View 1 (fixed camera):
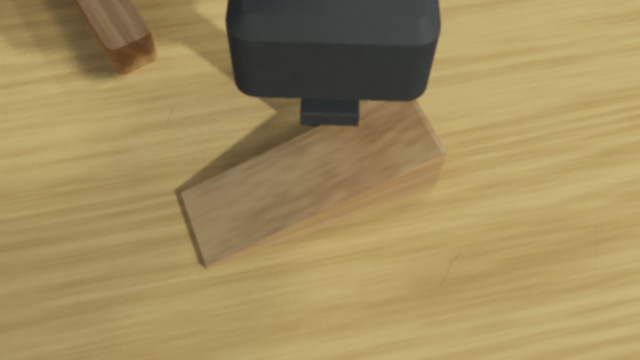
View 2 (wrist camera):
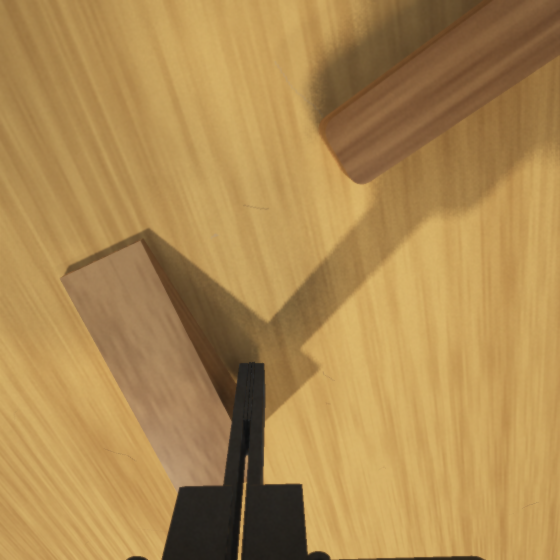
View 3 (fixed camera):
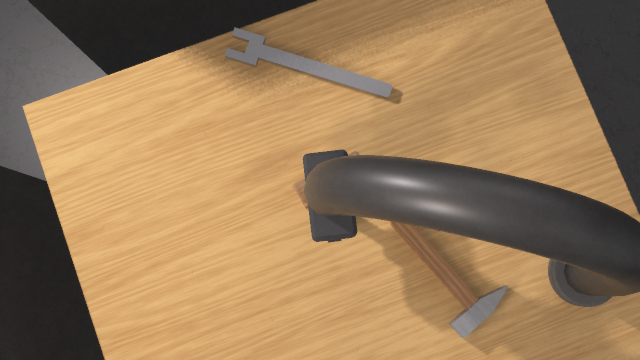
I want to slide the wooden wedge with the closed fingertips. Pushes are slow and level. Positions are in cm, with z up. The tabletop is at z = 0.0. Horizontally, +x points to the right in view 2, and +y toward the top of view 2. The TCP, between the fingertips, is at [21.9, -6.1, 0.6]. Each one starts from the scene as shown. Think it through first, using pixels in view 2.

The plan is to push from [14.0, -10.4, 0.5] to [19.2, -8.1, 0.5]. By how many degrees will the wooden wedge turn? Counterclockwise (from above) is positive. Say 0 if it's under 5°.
Center of mass: [184, 395]
Path: [80, 454] to [191, 413]
Looking along the push, its line passes 1.2 cm right of the center of mass.
Pushing on the right turns it counterclockwise.
Answer: 16

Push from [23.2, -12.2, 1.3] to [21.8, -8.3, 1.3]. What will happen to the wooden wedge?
Center of mass: [184, 395]
Path: [284, 494] to [251, 432]
Looking along the push, its line passes 1.9 cm right of the center of mass.
Pushing on the right turns it counterclockwise.
Answer: It slides, and turns counterclockwise by about 10° (seen from above).
